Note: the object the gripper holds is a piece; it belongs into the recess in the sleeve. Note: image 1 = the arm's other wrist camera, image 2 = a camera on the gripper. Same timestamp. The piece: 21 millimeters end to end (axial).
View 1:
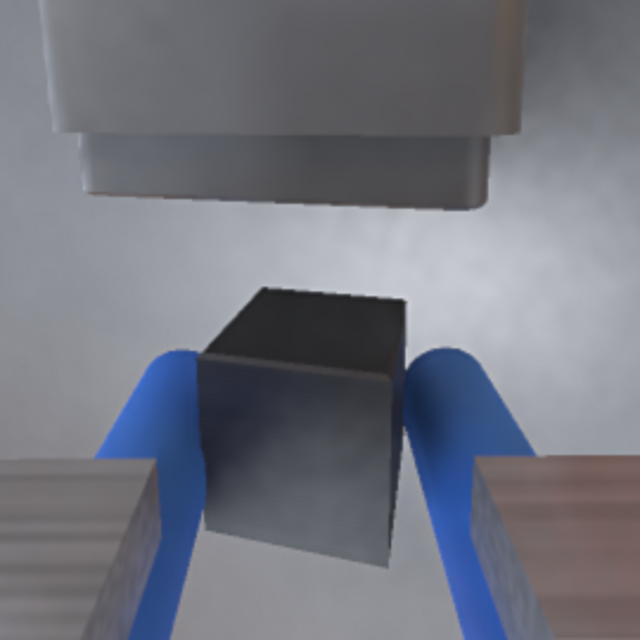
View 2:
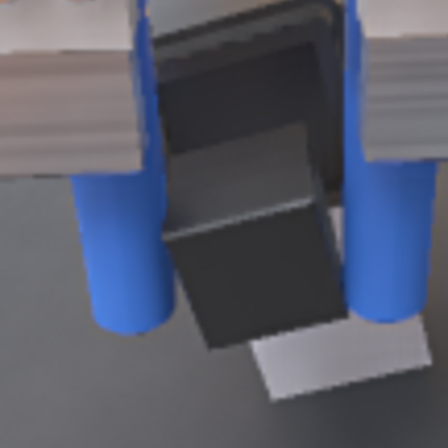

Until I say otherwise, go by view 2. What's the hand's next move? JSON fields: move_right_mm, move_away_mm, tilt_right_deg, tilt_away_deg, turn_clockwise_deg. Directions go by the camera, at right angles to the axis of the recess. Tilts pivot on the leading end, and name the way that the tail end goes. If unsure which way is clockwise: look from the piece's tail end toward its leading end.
{"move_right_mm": 0.0, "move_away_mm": -0.1, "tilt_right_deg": 0, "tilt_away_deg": 0, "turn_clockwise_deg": 0}

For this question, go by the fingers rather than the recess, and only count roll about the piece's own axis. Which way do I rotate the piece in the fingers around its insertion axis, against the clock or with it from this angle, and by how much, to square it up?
With the clock, 14°

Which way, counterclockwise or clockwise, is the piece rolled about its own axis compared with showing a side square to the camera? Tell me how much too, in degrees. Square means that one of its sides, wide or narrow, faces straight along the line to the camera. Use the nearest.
counterclockwise, 14°

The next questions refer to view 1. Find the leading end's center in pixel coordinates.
(313, 322)

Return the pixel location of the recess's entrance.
(311, 171)

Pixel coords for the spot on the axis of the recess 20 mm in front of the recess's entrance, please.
(313, 342)

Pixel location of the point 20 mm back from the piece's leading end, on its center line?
(314, 476)

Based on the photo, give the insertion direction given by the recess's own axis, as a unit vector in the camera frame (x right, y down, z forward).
[-0.01, -0.98, -0.18]

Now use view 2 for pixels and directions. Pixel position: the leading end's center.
(255, 195)

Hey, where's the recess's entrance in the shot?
(252, 138)

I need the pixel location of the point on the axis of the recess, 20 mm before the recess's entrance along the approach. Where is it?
(255, 203)

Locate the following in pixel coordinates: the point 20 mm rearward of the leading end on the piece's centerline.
(258, 274)

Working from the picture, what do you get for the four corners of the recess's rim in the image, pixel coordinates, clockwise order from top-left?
(145, 87), (313, 40), (352, 186), (199, 225)

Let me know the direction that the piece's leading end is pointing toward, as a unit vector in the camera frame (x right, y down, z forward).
[-0.02, -0.56, 0.83]

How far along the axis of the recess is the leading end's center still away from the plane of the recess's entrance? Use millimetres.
18 mm

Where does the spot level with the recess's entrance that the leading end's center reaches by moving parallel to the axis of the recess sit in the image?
(253, 139)

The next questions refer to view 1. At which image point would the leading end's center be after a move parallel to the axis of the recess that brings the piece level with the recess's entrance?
(312, 171)
